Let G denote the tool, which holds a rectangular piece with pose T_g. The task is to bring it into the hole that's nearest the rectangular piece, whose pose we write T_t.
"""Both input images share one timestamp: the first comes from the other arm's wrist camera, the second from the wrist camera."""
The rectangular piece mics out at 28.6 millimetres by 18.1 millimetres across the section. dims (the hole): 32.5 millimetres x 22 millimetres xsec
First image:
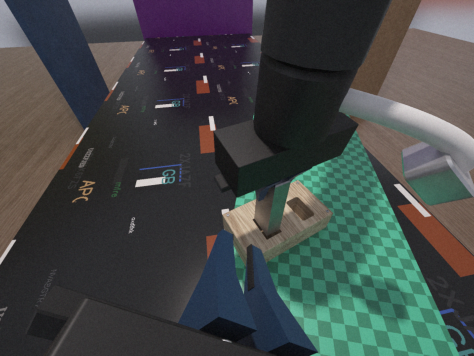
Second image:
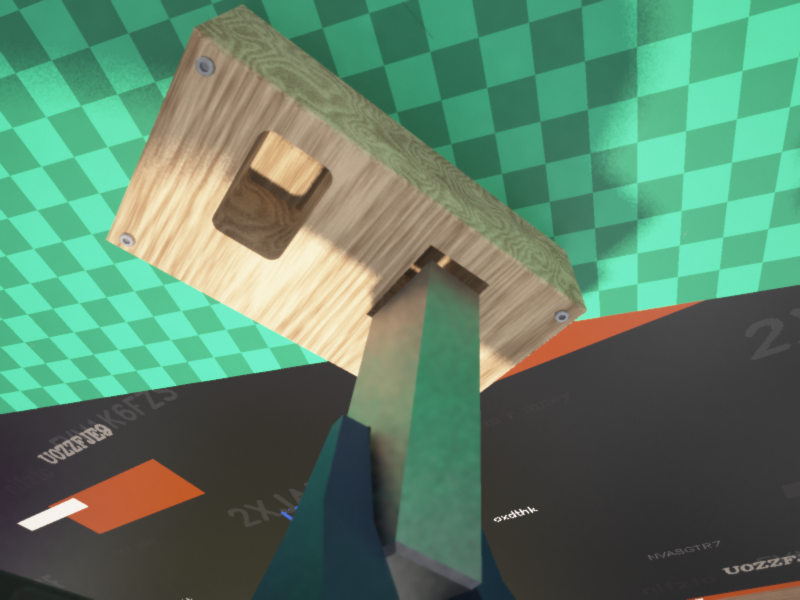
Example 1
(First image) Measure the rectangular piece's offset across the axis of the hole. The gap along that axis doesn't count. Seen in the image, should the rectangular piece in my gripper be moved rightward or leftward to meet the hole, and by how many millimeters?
Rightward, 0.6 mm

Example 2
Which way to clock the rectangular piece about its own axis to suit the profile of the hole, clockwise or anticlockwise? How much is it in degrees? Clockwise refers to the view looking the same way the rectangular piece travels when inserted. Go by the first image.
Anticlockwise, 1°

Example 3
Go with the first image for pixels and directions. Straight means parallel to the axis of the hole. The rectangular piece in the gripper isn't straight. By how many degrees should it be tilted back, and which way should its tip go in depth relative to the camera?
3°, tip away from the camera

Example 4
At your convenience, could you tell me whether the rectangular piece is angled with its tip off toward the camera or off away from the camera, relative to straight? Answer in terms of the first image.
Toward
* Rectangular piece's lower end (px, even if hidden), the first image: (266, 224)
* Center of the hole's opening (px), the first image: (266, 225)
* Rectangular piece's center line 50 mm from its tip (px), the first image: (270, 196)
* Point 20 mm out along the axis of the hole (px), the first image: (268, 215)
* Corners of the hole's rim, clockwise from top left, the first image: (252, 219), (266, 212), (282, 231), (266, 239)
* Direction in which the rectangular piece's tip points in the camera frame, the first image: [-0.01, 0.74, 0.67]
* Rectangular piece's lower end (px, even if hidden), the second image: (424, 303)
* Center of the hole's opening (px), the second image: (425, 300)
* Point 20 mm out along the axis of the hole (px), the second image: (423, 345)
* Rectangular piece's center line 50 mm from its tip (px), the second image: (406, 442)
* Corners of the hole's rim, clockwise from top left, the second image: (430, 244), (489, 285), (421, 347), (365, 314)
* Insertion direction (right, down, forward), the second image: [0.07, -0.61, 0.79]
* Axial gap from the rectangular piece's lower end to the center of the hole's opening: 0.9 mm
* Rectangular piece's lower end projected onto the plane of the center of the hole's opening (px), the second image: (424, 301)
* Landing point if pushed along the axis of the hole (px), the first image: (266, 224)

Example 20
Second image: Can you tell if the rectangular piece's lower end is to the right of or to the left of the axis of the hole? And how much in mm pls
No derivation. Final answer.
Left, 0.4 mm

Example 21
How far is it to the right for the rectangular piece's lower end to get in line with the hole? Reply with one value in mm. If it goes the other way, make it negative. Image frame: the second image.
0.4
